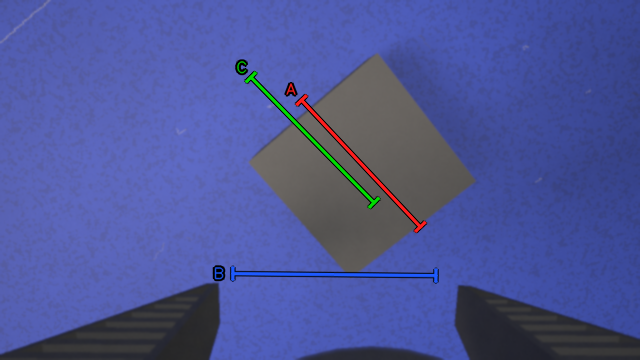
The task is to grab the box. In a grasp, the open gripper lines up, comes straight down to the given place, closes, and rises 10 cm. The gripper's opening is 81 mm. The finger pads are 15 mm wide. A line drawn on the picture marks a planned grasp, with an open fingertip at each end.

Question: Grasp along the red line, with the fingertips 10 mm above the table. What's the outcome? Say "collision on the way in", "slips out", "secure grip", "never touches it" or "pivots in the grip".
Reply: secure grip
